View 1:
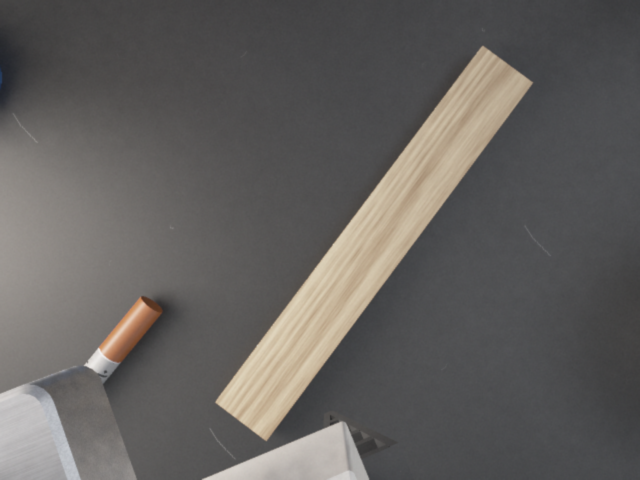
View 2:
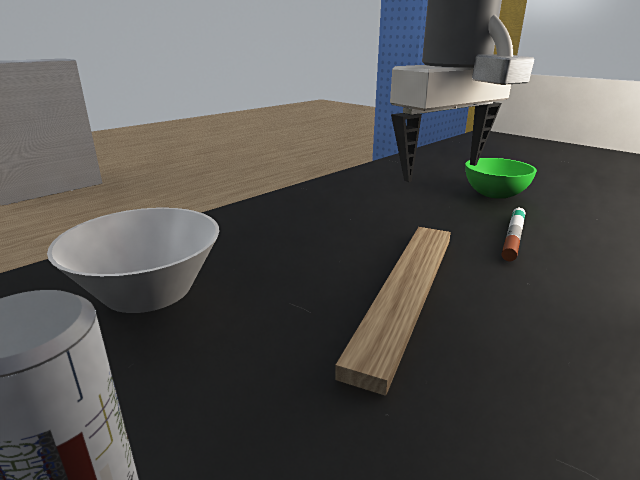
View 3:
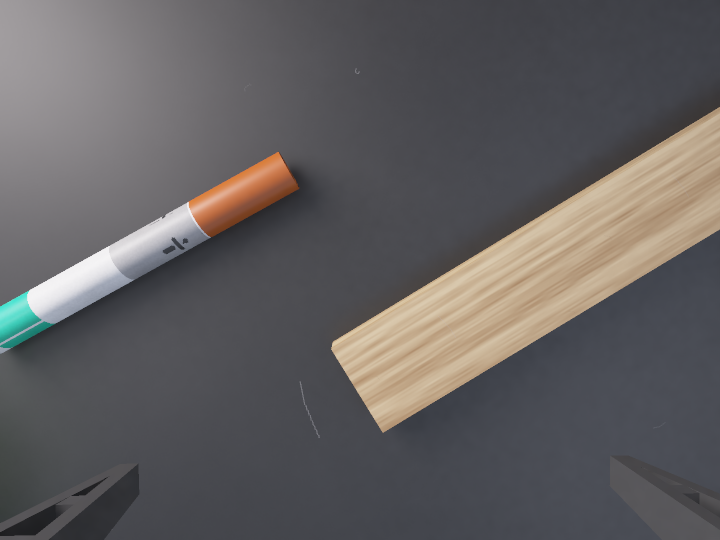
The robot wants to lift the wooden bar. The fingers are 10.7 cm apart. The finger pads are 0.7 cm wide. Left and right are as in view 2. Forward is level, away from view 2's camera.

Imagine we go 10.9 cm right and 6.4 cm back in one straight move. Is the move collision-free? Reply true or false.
true
